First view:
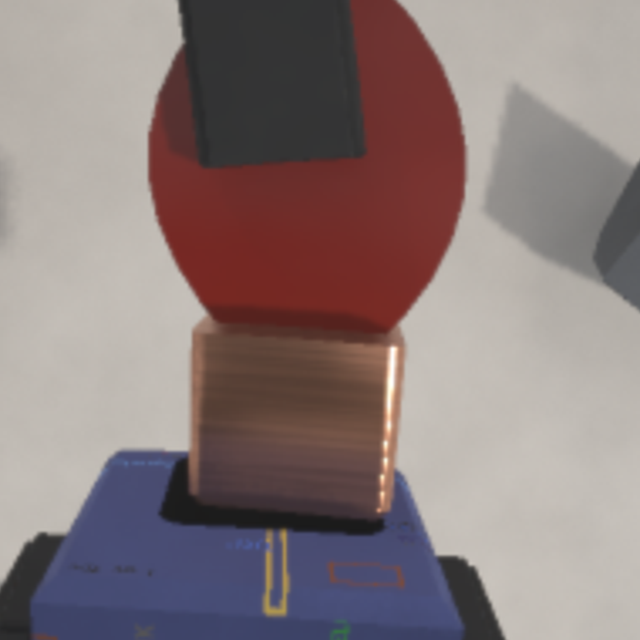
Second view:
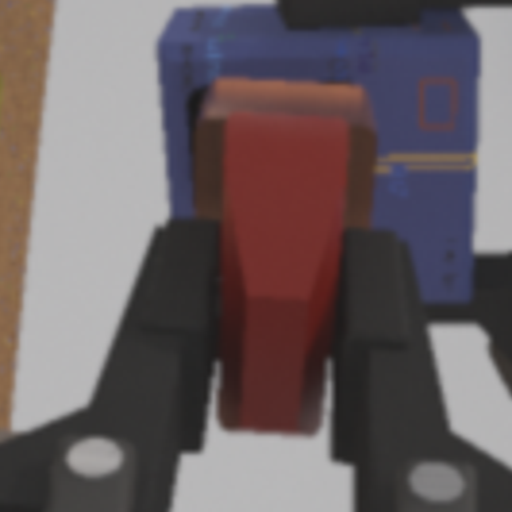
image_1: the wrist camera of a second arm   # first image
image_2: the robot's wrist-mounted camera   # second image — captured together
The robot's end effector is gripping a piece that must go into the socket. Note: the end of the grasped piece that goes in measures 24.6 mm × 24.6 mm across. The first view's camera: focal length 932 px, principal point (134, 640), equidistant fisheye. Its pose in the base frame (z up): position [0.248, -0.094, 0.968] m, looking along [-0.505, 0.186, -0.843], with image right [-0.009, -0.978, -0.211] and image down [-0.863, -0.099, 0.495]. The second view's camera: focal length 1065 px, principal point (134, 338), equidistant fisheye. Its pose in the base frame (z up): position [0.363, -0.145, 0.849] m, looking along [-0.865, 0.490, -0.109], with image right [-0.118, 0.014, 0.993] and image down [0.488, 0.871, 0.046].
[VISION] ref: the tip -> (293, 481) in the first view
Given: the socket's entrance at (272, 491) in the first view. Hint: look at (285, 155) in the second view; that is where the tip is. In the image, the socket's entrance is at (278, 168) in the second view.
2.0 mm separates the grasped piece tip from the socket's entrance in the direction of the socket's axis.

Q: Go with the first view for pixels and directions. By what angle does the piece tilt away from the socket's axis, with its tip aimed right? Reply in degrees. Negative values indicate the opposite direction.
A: 0
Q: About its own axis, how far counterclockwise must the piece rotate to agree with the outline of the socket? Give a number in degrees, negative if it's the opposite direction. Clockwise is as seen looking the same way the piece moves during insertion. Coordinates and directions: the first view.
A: 5
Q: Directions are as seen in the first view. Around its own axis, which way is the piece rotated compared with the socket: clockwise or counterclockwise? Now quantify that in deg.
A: 5 deg clockwise
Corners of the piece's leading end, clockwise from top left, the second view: (212, 79), (366, 88), (354, 229), (209, 220)
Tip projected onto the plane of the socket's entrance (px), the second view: (286, 151)
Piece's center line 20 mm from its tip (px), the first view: (302, 330)
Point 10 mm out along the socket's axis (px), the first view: (276, 418)
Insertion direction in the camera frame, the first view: [0.00, 0.88, 0.48]
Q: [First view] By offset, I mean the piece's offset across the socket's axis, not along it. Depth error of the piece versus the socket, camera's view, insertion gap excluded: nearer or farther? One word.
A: nearer
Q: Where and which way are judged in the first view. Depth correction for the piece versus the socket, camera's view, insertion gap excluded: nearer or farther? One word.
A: farther
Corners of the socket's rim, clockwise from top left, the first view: (177, 454), (367, 465), (388, 537), (155, 523)
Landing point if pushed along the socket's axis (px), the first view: (293, 495)
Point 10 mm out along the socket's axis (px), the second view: (277, 190)
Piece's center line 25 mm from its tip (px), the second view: (282, 217)
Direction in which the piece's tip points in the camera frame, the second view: [0.15, -0.49, 0.86]
